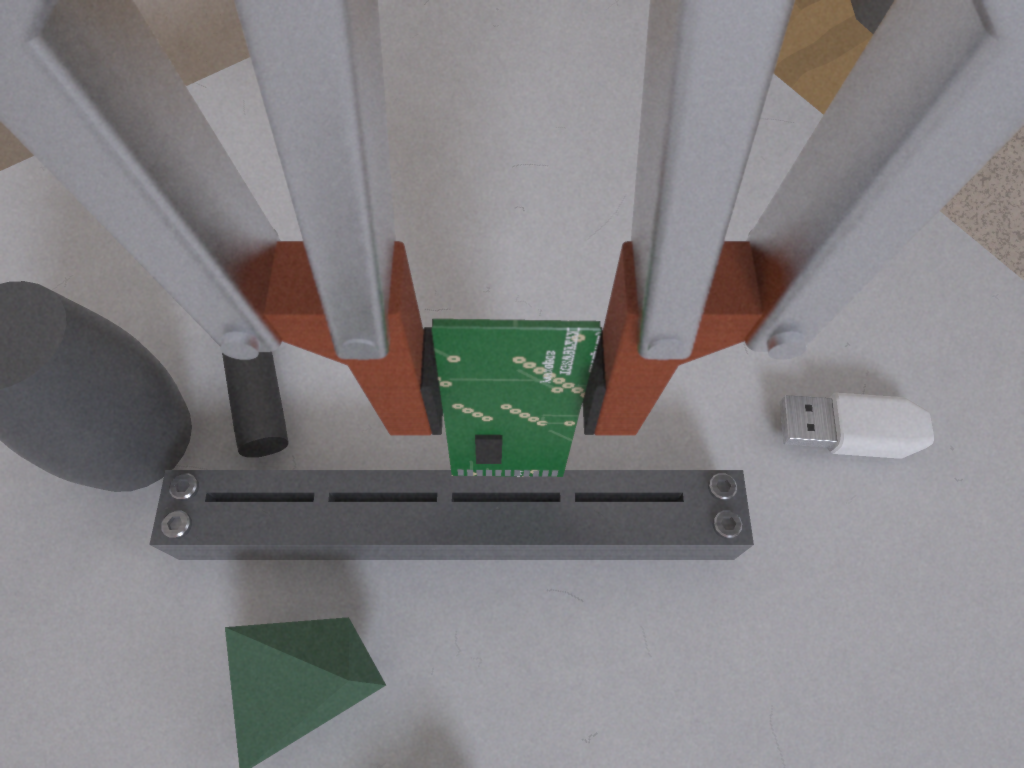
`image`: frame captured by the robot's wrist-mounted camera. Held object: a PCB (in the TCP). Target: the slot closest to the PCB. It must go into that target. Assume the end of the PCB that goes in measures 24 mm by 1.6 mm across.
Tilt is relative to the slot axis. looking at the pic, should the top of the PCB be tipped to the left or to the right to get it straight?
left
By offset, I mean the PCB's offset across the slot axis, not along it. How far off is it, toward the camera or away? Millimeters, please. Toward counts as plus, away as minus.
-2.4 mm
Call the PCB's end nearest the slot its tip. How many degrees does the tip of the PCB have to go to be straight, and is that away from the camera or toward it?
2°, away from the camera
